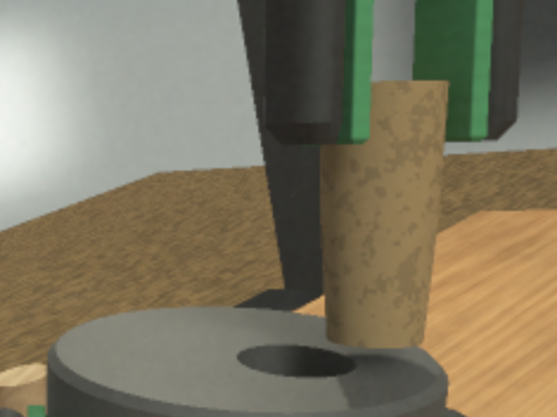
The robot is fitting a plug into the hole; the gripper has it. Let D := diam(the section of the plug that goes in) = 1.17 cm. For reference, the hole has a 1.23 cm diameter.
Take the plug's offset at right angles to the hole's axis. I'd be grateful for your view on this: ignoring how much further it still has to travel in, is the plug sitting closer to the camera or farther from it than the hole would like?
farther
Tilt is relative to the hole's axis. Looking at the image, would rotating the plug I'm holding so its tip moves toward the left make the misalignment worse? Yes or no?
No
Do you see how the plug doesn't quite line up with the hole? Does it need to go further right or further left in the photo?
It needs to go further left.
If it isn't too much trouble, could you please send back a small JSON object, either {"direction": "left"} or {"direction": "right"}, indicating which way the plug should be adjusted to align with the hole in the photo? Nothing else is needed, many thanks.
{"direction": "left"}
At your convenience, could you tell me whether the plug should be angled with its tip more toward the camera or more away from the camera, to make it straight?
Away
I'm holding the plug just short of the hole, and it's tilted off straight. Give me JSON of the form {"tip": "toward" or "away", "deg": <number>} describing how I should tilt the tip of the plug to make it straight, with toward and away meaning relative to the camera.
{"tip": "away", "deg": 5}
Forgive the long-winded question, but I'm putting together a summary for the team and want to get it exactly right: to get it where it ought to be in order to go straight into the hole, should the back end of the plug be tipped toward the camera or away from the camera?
Toward
